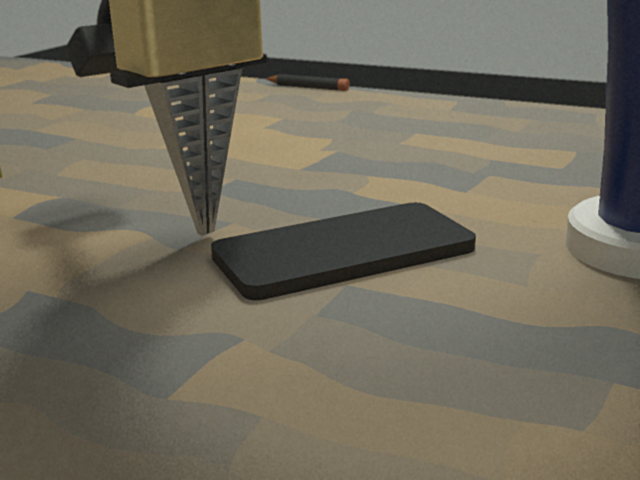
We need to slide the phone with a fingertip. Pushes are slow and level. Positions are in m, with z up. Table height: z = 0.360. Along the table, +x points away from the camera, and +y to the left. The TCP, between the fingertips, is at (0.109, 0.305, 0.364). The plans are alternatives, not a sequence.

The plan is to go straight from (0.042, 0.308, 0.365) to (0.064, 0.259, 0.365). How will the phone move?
It slides along with almost no turn.

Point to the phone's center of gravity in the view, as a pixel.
(343, 246)

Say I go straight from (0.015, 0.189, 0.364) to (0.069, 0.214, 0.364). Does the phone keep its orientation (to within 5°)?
Yes
